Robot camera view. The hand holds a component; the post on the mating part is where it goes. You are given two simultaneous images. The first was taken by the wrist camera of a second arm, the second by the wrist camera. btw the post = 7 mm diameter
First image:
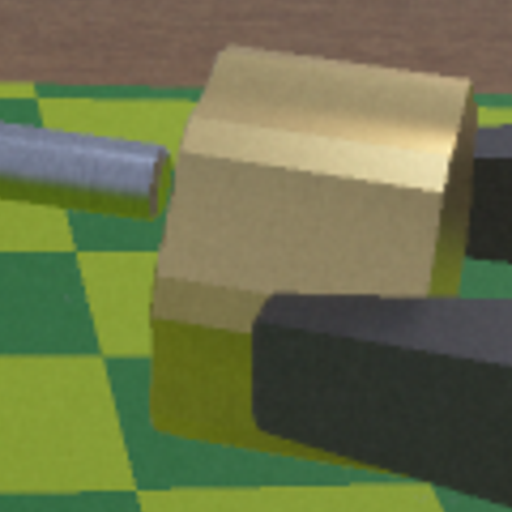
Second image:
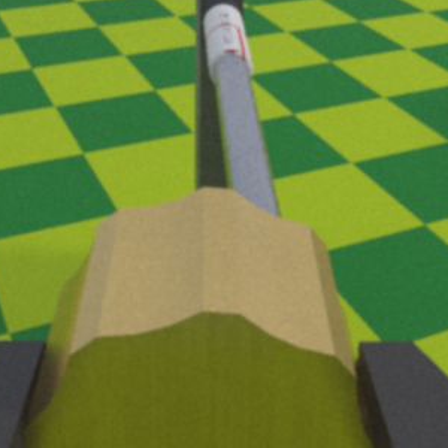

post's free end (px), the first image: (164, 184)
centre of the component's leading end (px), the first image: (200, 239)
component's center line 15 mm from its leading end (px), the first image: (366, 266)
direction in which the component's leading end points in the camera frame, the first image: [-0.98, -0.12, 0.15]
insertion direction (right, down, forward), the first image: [-0.99, -0.12, 0.11]
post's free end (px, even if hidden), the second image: (265, 271)
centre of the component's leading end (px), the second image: (203, 308)
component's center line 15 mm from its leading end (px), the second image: (202, 400)
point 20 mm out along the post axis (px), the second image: (285, 384)
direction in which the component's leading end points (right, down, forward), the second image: [-0.01, -0.39, 0.92]
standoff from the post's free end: 5.2 mm
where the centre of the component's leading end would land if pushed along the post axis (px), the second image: (201, 282)
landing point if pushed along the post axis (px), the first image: (143, 231)
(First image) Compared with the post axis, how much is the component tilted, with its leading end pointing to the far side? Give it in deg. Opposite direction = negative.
2
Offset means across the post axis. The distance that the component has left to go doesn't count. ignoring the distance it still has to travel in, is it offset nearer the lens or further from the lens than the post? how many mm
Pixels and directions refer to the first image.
nearer the lens, 7.1 mm
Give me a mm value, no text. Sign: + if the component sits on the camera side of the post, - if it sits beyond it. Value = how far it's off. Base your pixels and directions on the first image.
7.1
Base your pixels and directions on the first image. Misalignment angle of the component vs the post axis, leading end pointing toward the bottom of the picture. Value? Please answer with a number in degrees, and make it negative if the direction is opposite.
-1
